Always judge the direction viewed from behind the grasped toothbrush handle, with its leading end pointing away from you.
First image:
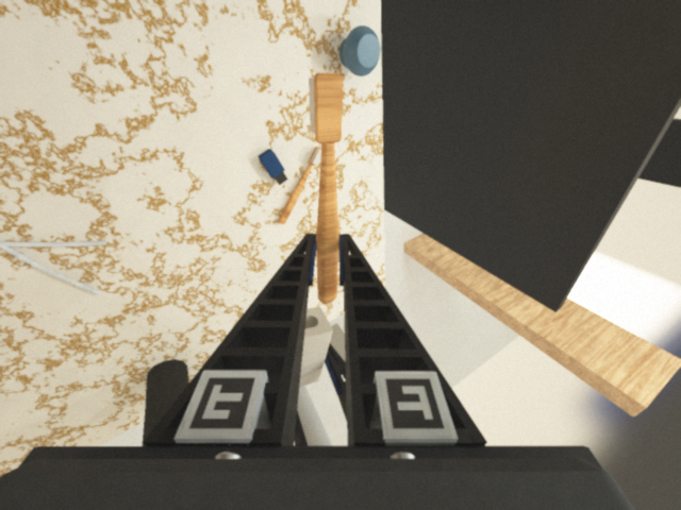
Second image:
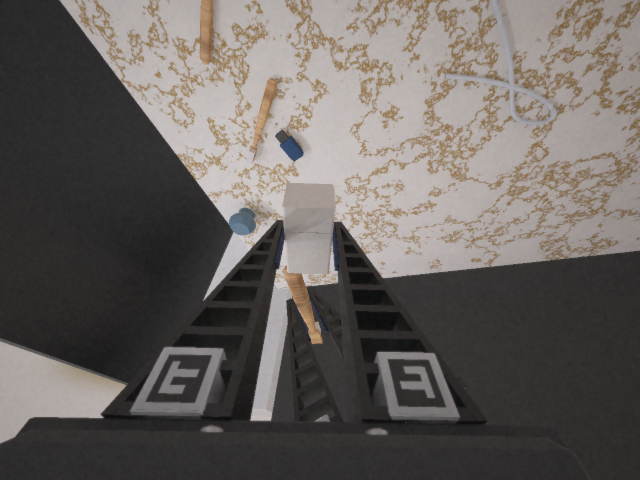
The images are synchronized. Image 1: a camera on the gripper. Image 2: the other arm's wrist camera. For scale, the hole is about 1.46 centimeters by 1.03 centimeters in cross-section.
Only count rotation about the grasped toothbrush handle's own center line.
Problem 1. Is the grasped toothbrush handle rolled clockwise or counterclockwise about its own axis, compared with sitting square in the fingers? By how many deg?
counterclockwise, 24°
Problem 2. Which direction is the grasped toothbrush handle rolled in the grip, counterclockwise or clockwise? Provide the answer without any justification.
counterclockwise
